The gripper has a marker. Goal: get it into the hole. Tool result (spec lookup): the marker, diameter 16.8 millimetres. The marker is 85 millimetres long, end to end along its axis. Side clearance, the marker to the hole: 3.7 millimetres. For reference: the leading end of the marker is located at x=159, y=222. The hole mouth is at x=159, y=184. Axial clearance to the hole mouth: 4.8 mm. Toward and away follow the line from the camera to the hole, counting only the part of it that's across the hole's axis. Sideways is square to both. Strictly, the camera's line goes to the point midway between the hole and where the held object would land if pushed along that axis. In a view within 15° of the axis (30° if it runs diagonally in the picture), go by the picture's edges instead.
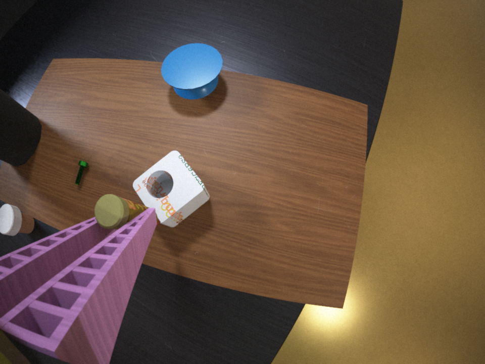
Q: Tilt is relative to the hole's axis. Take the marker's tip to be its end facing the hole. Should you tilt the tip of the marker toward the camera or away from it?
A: toward
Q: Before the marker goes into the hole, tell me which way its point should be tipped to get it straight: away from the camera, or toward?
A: Toward
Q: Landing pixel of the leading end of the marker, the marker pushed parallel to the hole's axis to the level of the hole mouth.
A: x=161, y=222
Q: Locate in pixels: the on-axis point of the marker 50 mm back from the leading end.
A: x=135, y=217
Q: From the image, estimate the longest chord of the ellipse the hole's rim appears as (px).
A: 29 px
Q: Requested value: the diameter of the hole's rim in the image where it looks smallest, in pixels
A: 26 px
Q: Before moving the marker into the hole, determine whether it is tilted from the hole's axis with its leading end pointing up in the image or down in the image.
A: Up
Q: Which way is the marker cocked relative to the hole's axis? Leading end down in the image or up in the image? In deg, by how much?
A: Up, 3°
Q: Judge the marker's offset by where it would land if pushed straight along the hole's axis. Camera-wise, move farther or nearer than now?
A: Farther
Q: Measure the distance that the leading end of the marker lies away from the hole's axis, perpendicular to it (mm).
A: 33 mm
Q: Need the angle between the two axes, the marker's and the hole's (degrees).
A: 3°
